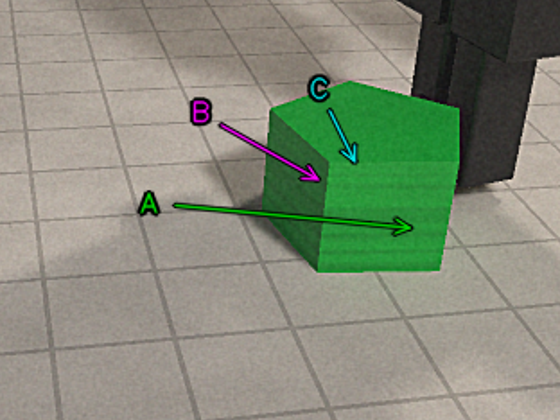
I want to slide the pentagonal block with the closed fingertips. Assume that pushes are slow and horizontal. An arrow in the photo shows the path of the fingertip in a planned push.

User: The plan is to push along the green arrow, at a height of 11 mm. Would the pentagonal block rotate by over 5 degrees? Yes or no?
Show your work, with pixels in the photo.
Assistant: The push goes from (175, 205) to (409, 227).
In the photo, it goes mostly right.
The center of mass is at (365, 175). Projected to the push's height, it's at (363, 191).
The push's line passes below the center of mass.
Pushing right, below the center of mass, turns it counterclockwise.
Answer: Yes
